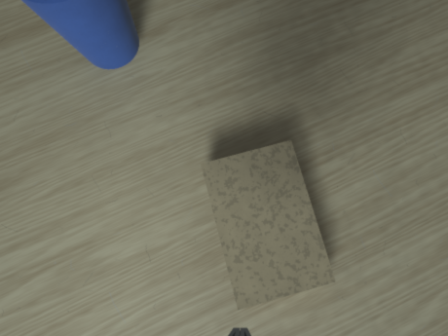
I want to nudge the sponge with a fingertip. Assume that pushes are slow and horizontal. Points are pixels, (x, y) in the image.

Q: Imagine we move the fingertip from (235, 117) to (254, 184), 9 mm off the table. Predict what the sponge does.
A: It slides along with almost no turn.

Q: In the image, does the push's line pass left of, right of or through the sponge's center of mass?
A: Through it
